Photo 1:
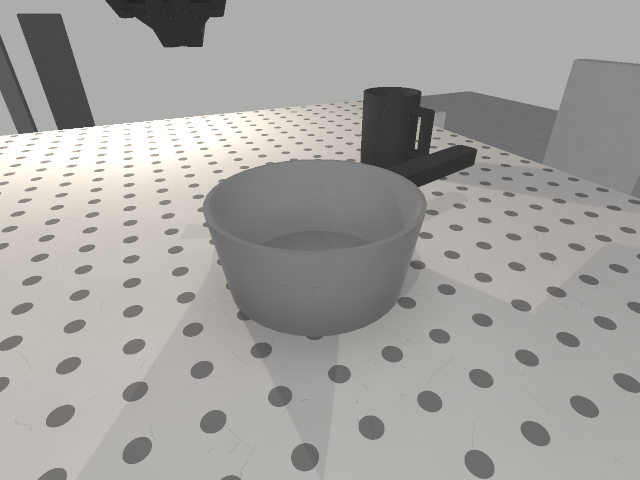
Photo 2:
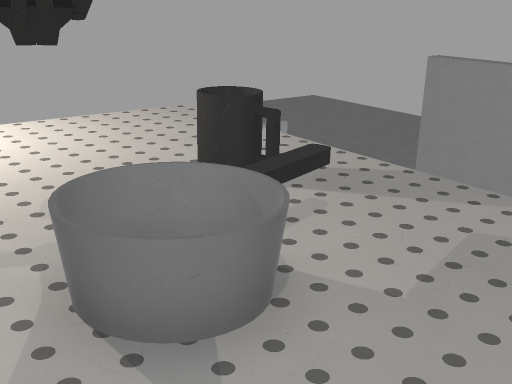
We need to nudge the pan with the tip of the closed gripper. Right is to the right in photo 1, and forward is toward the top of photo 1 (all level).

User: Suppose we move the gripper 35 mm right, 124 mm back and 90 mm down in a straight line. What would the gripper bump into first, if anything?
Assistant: Nothing
